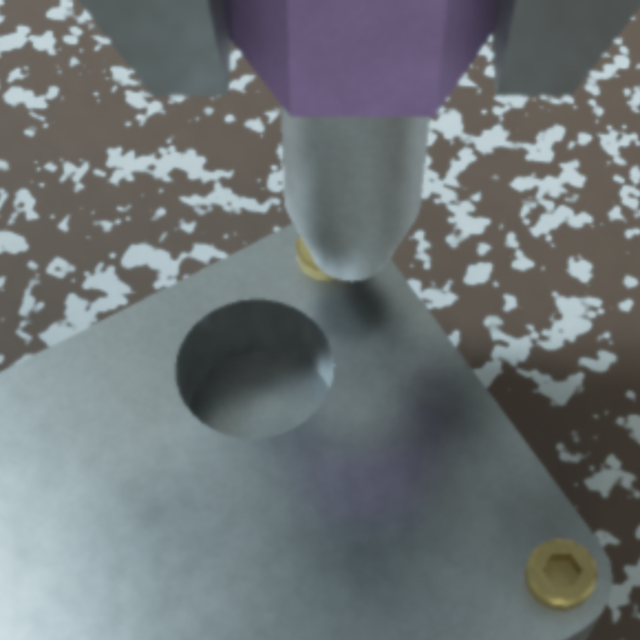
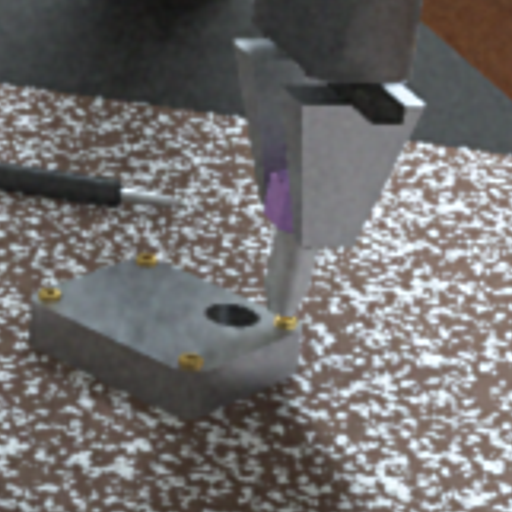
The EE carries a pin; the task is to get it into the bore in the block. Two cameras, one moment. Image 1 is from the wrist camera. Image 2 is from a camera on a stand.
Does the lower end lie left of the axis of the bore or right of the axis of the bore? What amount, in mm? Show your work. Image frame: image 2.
Lower end at (280, 310), bore at (232, 315)
Gap along the axis ≈ 5.7 mm
Pushed straight in, it lands at (278, 328)
Its miss has a component of 47.2 px right
Scale that way ≈ 3.4 px/mm
Offset = 47.2 / 3.4 = 13.9 mm
Final answer: Right, 13.9 mm
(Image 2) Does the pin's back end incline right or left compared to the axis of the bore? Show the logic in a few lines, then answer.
Lower end at (280, 310)
20 mm back along its center line: (295, 248)
If it were straight, that would be at (288, 247)
The difference has a component of 6.4 px right
At about 3.46 px/mm, that's 6.4 / 3.46 = 1.8 mm
Its back end leans asin(1.8 / 20) = 5° that way, so its lower end points left
Final answer: Right
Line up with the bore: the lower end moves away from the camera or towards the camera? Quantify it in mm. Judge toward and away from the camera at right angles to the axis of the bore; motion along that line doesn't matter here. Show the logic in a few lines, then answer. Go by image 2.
Image 2: lower end at (280, 310), bore at (232, 315)
Image 1: lower end at (350, 249), bore at (254, 367)
Let g be the gap along the axis, d the offset away from image 2's camera, and s the offset to the right in image 2
s ≈ 13.9 mm
In image 2 it looks 3.1 mm out along the axis: 0.92 g + 0.4 d = 3.1
In image 1 it looks 11.8 mm across the axis (right is positive): -0.84 d + 0.54 s = 11.8
Solving: g = 5.6 mm, d = -5.1 mm
Final answer: Away, 5.1 mm
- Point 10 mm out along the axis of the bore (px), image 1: (246, 316)
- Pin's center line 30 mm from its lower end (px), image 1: (359, 13)
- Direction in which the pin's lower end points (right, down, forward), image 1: [-0.03, 0.45, 0.89]
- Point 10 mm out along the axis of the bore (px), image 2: (236, 284)
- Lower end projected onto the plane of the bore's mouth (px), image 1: (351, 279)
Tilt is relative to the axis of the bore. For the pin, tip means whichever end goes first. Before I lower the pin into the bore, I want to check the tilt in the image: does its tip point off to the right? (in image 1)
No
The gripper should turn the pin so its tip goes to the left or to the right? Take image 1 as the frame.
So the tip goes to the right.
